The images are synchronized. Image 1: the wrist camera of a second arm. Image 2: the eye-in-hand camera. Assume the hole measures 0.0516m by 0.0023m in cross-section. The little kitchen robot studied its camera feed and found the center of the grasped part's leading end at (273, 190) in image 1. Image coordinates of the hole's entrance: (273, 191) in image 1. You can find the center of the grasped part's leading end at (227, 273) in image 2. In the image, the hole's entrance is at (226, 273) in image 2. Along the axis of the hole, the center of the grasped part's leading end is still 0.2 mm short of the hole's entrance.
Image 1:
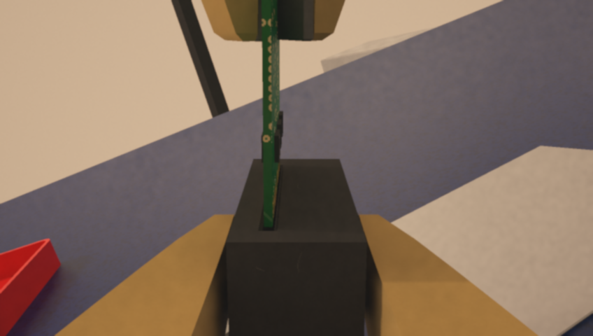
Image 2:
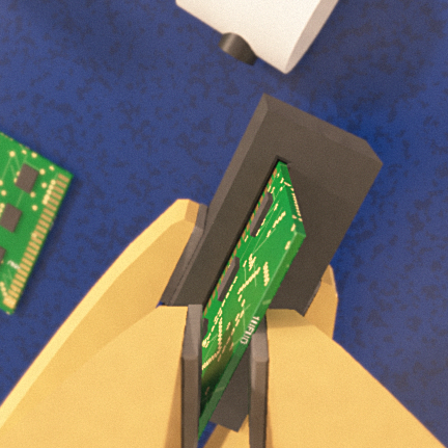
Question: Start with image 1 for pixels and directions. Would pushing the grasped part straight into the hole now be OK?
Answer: Yes. It's lined up and straight, so slide it straight in.

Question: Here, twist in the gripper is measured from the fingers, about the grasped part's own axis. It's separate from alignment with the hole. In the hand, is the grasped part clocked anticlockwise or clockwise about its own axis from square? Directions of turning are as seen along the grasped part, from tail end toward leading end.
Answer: Clockwise
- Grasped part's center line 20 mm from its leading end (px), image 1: (272, 104)
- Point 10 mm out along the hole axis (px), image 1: (273, 149)
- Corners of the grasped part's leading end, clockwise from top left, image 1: (274, 165), (279, 165), (272, 226), (264, 226)
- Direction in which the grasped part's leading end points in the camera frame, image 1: [0.00, 0.97, 0.24]
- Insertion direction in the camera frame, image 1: [0.00, 0.97, 0.24]
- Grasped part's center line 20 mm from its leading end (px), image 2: (226, 312)
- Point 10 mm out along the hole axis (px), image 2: (226, 291)
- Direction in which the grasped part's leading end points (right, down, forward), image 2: [0.03, -0.30, 0.95]
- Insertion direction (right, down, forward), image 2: [0.03, -0.30, 0.95]
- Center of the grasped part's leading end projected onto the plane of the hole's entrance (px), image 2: (227, 273)
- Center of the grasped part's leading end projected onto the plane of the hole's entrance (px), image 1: (273, 191)

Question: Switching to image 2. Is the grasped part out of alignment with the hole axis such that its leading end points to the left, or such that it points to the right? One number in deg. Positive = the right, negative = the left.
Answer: 0
